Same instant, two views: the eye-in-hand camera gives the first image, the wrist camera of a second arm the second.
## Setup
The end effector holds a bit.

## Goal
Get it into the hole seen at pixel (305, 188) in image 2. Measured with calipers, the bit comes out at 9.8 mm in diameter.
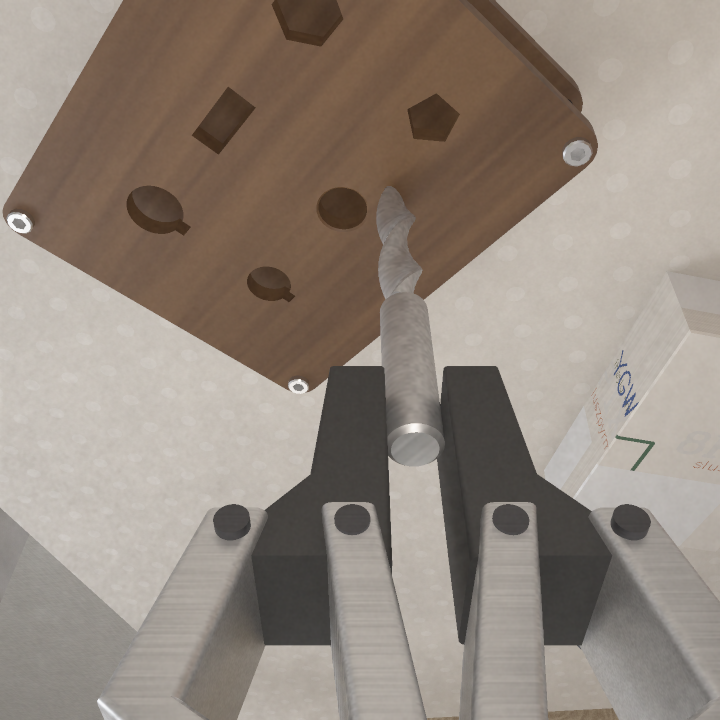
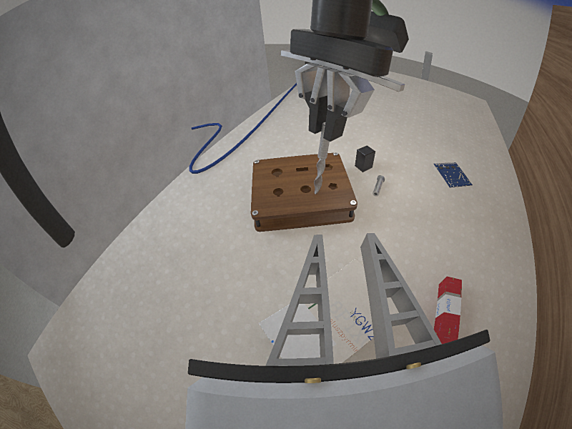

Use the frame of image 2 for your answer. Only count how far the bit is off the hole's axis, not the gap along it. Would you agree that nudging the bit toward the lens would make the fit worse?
Yes
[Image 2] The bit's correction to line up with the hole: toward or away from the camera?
Away
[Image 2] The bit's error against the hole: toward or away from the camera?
Toward
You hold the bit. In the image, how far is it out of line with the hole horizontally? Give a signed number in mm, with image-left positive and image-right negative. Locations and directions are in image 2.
-12.7 mm
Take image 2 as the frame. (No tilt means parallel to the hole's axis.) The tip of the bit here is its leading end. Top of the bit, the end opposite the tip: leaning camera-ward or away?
Away
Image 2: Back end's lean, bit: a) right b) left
a
